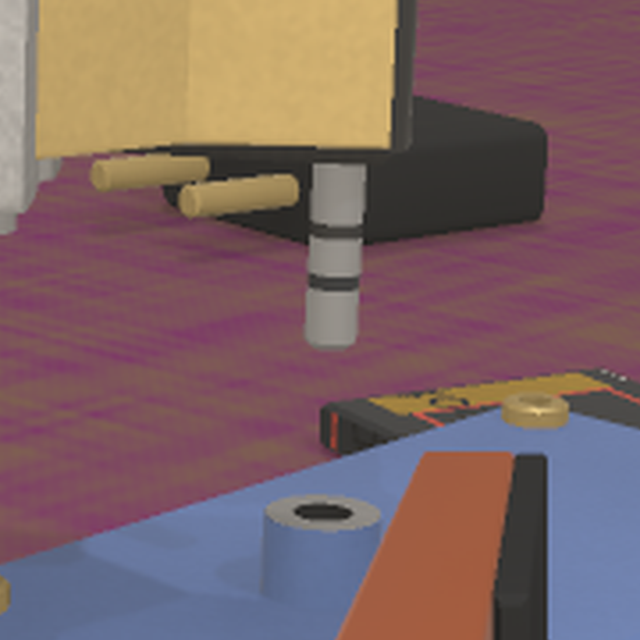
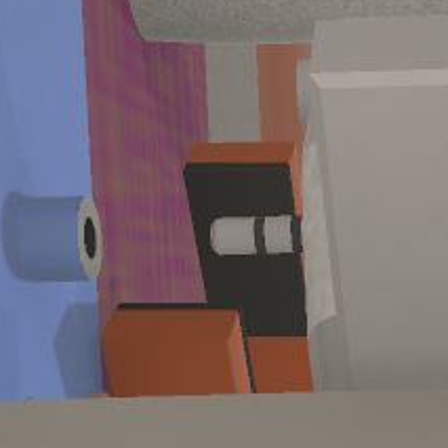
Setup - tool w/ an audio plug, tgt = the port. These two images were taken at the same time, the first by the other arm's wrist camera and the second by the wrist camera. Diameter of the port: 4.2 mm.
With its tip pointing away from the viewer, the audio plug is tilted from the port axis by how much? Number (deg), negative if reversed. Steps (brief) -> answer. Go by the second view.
Tip at [213, 236]
10 mm back along its center line: [316, 233]
If it were straight, that would be at [316, 233]
The difference has a component of 0.1 px away from the viewer
At about 1.12 px/mm, that's 0.1 / 1.12 = 0.1 mm
Its back end leans asin(0.1 / 10) = 1° that way, so its tip points toward the viewer
Answer: -1
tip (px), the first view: [329, 346]
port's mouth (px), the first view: [323, 512]
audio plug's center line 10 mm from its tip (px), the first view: [337, 201]
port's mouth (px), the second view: [89, 238]
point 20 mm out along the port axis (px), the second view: [297, 231]
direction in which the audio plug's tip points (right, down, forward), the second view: [-1.00, 0.03, 0.01]
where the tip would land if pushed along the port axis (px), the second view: [90, 240]
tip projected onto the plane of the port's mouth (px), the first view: [321, 513]
